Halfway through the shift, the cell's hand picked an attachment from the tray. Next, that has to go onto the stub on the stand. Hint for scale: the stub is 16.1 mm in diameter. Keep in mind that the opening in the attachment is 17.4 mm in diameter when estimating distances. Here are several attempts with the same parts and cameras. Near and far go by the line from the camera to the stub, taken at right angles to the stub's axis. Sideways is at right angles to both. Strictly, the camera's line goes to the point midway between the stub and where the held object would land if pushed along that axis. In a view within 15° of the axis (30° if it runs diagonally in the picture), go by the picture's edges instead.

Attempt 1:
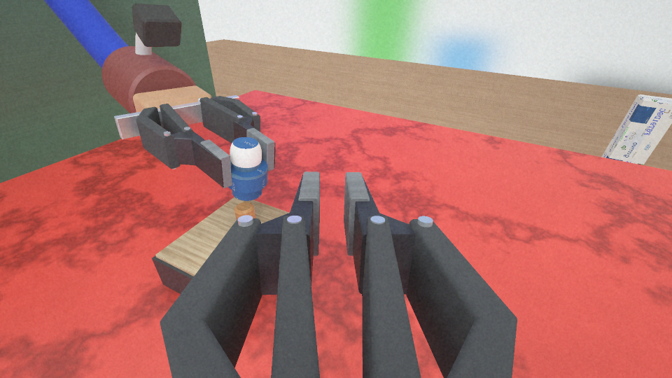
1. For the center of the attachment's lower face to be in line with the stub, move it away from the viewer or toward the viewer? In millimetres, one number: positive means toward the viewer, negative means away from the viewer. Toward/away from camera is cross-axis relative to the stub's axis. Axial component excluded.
6.0

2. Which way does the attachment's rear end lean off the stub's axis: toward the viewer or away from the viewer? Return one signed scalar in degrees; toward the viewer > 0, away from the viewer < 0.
5

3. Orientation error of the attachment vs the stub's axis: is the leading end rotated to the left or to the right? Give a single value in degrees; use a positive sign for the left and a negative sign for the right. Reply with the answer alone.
5

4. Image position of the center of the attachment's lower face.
[247, 191]

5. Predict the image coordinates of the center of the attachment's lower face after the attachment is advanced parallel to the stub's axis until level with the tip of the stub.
[248, 201]

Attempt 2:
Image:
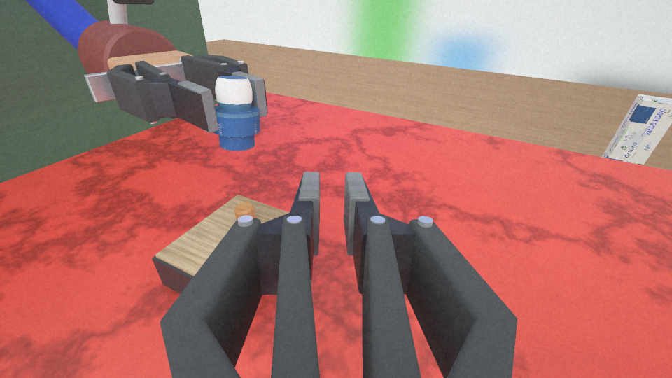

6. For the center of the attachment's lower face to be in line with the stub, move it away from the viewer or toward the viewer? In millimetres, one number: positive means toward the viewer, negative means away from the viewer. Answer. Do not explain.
-3.8

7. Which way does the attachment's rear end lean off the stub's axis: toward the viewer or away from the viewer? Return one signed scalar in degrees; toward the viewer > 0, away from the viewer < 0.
-6

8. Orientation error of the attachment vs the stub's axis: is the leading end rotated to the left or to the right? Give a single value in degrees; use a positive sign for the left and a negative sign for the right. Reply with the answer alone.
5

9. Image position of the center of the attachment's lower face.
[237, 145]

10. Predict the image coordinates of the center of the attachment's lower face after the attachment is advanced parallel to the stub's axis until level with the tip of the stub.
[247, 208]

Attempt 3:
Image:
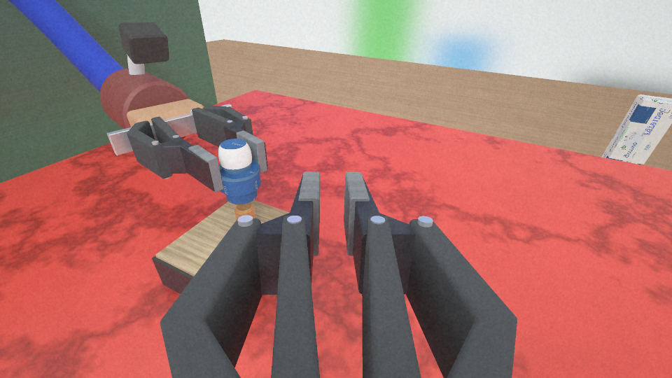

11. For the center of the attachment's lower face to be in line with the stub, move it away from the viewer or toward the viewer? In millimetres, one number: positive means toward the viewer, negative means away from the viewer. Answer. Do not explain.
0.0

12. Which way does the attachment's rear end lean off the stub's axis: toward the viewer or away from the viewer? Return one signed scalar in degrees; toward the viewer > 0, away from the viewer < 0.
0

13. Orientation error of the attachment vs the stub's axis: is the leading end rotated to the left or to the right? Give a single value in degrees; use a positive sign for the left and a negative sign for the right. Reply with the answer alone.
0

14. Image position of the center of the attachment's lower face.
[242, 195]

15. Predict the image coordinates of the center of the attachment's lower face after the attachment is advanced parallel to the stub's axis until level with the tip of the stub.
[243, 206]

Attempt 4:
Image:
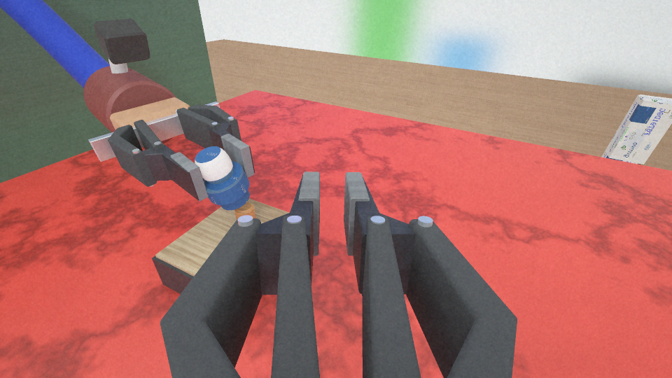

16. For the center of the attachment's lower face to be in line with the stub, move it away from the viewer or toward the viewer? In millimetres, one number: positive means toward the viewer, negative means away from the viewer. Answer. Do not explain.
-2.8

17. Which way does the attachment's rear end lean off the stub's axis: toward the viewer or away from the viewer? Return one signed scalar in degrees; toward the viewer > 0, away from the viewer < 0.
6

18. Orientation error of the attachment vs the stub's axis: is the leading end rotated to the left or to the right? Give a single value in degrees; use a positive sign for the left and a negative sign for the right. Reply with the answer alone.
-15

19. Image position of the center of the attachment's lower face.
[235, 199]

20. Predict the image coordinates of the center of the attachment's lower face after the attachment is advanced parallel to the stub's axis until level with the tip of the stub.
[237, 209]

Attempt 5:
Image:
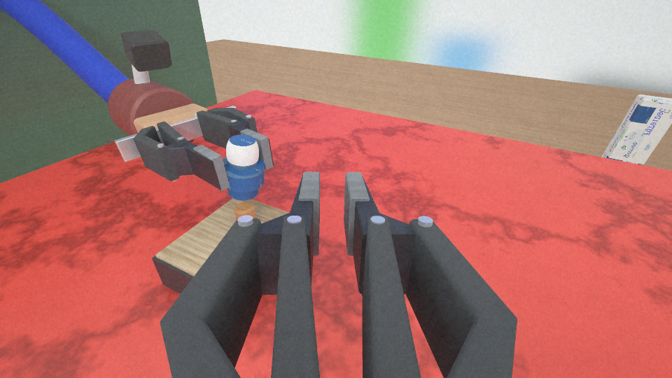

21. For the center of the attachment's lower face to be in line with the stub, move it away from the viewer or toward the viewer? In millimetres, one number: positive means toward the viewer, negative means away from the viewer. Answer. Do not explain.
1.2

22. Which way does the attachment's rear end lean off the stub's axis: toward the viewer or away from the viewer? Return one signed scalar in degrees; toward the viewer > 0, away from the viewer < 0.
4

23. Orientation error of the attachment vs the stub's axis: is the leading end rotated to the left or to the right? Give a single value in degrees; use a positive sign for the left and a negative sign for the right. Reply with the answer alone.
6

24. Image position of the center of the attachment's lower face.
[243, 191]

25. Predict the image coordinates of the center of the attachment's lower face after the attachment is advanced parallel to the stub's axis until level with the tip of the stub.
[245, 205]

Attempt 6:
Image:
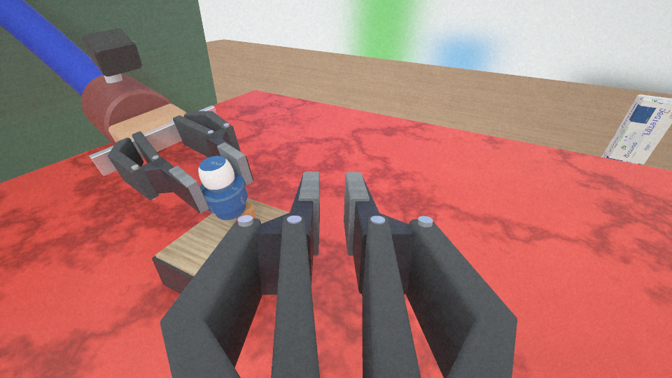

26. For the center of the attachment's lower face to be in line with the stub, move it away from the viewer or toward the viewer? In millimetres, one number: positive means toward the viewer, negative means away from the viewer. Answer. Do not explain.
-3.8

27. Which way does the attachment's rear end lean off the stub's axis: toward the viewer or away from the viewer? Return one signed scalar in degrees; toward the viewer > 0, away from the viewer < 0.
5

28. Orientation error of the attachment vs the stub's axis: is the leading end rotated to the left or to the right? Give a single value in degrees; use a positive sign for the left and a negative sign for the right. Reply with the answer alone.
-7

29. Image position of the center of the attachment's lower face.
[230, 209]

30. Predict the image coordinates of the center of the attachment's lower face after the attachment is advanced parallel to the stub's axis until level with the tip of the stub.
[231, 211]

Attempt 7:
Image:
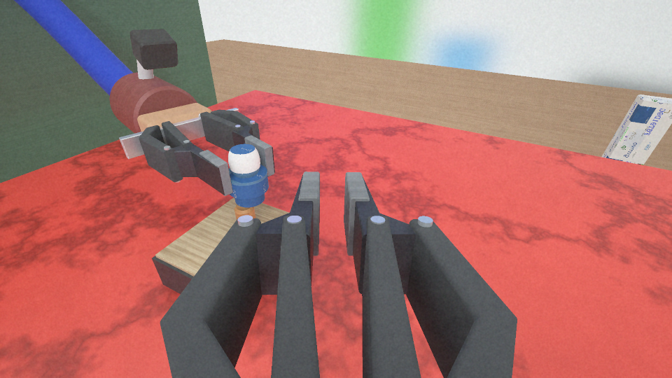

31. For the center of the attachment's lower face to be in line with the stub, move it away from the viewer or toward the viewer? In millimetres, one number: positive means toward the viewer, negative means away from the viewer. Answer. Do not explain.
3.1

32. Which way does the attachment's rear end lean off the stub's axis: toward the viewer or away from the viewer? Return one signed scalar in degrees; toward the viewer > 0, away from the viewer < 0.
-1

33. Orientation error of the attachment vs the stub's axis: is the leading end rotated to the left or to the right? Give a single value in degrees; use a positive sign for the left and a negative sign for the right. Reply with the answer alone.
0

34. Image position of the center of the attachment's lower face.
[250, 199]

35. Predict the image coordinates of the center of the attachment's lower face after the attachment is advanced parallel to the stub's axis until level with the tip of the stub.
[250, 202]
